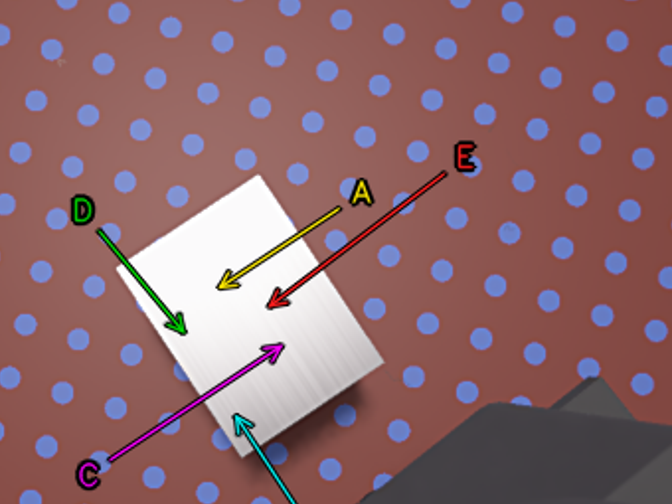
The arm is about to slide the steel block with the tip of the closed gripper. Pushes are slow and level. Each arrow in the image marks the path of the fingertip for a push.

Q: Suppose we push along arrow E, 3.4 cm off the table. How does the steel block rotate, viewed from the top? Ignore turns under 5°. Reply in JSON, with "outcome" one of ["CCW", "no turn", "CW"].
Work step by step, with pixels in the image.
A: The push goes from (444, 173) to (270, 305).
In the image, it goes mostly left.
The center of mass is at (250, 322).
The push's line passes through the center of mass.
Pushing left, through the center of mass, slides it with almost no turn.
Answer: {"outcome": "no turn"}
